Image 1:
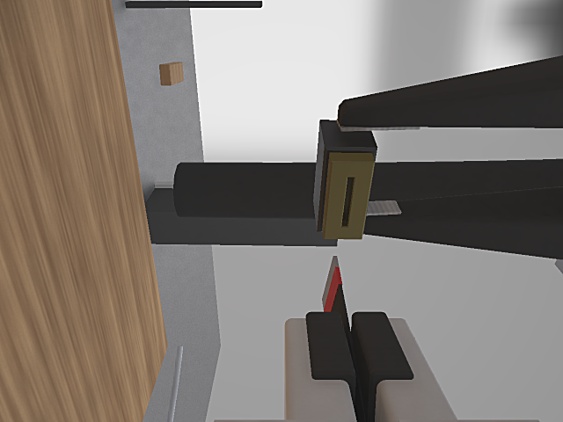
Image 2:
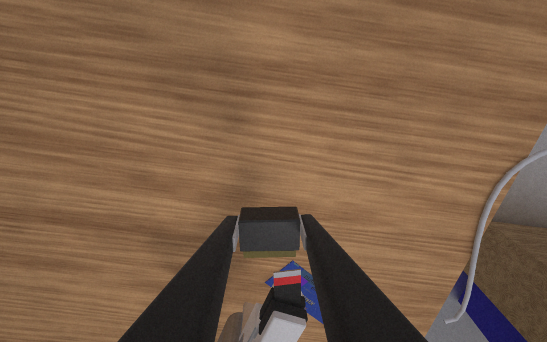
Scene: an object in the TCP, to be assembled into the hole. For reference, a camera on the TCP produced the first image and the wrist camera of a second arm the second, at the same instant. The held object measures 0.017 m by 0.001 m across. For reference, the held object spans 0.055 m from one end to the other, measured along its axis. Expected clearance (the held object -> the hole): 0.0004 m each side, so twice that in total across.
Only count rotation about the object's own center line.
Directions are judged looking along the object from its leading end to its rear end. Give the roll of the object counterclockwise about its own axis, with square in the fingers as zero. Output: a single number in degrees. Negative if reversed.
6.9
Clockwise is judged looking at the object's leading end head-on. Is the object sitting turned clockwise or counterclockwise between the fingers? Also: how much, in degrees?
counterclockwise, 6.9 deg
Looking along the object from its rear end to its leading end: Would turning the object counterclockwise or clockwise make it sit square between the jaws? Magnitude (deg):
counterclockwise, 6.9 deg
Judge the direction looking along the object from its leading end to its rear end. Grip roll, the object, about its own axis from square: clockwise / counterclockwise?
counterclockwise
